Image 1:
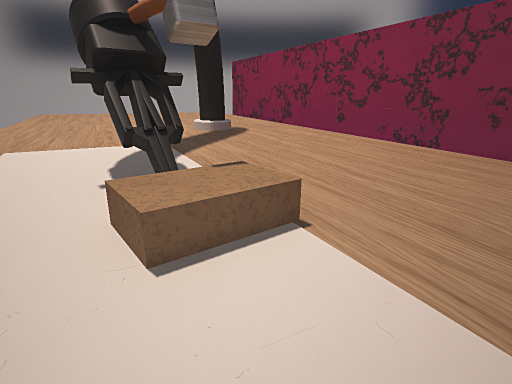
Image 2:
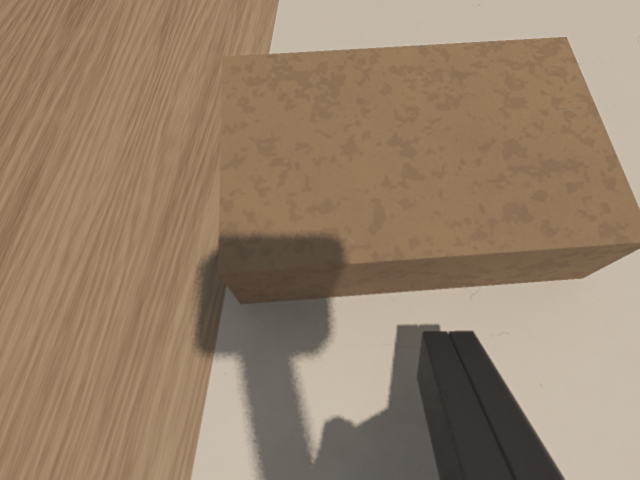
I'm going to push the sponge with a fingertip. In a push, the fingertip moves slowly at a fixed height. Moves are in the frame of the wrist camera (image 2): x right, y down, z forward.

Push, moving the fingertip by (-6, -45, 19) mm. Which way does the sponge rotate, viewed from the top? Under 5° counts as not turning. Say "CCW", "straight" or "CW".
straight

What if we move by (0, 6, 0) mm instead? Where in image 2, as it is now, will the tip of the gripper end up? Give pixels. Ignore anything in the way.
(444, 381)

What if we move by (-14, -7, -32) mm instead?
(416, 366)

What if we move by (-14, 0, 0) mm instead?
(387, 355)
